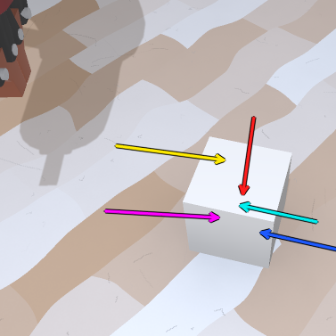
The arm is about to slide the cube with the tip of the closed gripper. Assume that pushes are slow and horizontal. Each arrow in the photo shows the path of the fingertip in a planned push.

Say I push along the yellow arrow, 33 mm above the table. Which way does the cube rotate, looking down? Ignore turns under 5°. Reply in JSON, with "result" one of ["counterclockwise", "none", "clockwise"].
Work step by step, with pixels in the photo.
The push goes from [116, 145] to [223, 160].
In the photo, it goes mostly right.
The center of mass is at [239, 203]. Projected to the push's height, it's at [239, 182].
The push's line passes above the center of mass.
Pushing right, above the center of mass, turns it clockwise.
Answer: {"result": "clockwise"}
